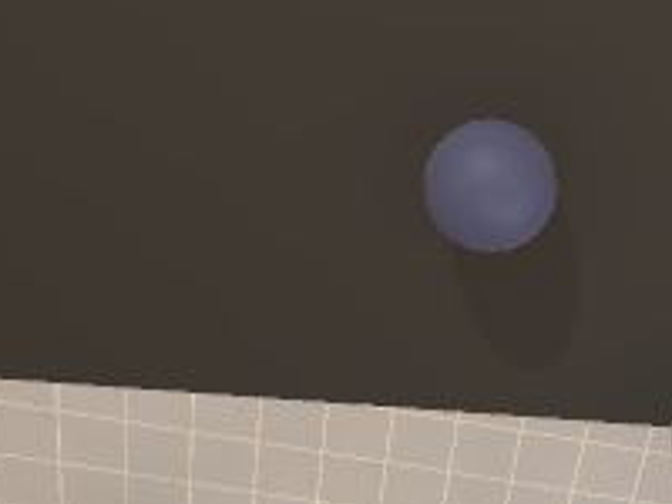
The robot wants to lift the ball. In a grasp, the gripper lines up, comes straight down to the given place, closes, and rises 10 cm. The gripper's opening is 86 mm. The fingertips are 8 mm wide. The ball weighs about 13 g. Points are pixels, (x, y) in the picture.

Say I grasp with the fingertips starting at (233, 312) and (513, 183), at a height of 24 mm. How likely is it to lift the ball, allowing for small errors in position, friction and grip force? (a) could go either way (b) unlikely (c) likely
b
